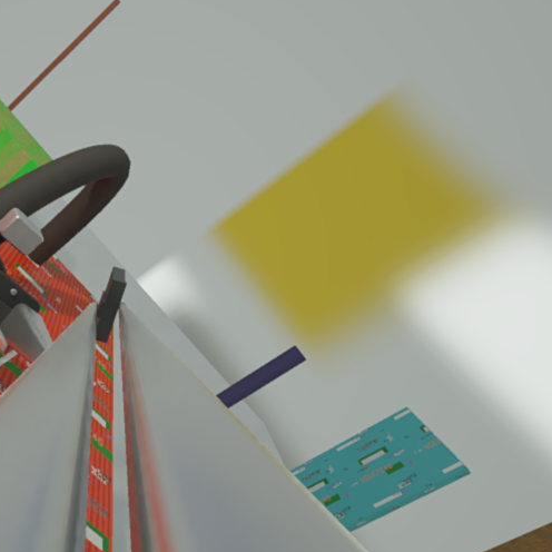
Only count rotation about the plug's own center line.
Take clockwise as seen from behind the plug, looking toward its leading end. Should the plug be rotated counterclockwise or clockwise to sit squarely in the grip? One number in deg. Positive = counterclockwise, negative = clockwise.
17
